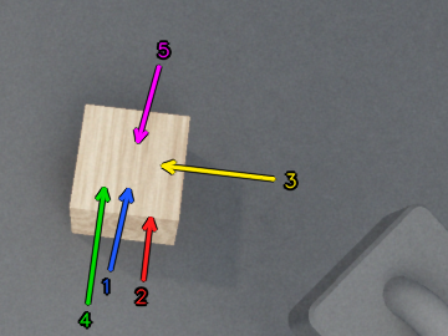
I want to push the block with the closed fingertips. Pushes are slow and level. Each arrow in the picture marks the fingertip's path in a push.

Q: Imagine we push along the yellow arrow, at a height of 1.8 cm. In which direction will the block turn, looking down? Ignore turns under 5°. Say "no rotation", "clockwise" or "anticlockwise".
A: anticlockwise
